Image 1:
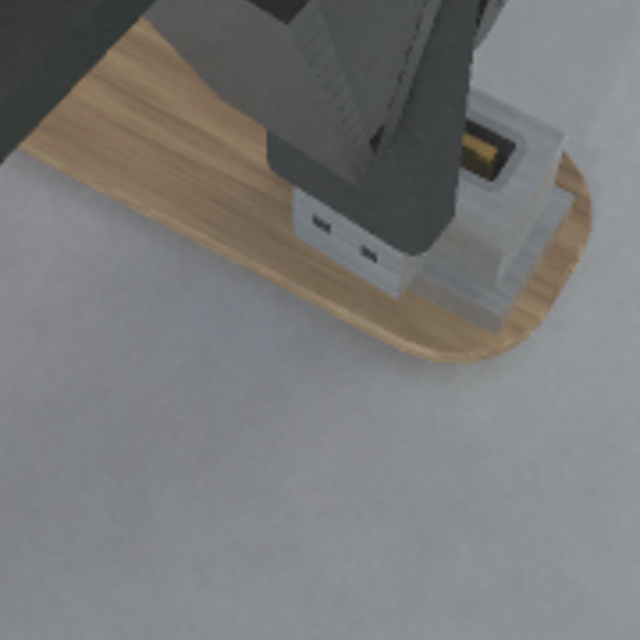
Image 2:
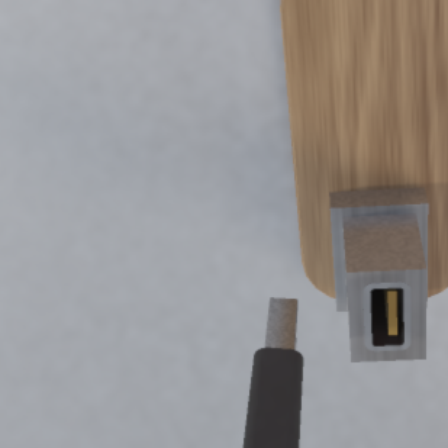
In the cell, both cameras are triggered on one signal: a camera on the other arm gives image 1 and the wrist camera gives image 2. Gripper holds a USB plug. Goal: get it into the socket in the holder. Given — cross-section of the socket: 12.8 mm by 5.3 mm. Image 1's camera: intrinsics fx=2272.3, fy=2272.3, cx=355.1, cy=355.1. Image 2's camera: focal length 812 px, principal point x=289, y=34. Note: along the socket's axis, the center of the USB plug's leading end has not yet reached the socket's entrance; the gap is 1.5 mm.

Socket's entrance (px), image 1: x=448, y=134
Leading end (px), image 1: x=358, y=250
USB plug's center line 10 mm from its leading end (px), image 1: x=360, y=198
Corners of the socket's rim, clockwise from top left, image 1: x=404, y=86, x=518, y=144, x=493, y=183, x=378, y=125
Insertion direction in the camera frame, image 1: [-0.06, 0.45, 0.89]
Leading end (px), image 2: x=283, y=325
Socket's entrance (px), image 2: x=387, y=317
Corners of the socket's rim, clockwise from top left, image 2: x=369, y=288, x=403, y=287, x=404, y=345, x=371, y=346
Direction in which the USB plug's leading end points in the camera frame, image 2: [0.06, -0.44, 0.90]
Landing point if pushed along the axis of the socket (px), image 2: x=283, y=318
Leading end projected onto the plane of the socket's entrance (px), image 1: x=357, y=258

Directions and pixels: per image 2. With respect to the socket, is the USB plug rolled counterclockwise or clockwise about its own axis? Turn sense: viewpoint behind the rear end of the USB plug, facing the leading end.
Clockwise

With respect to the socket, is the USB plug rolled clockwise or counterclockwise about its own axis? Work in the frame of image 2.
Clockwise

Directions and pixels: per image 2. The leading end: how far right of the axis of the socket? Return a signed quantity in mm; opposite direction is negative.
-16.7

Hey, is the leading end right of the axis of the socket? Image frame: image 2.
No

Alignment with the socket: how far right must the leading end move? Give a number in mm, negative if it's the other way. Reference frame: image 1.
6.9
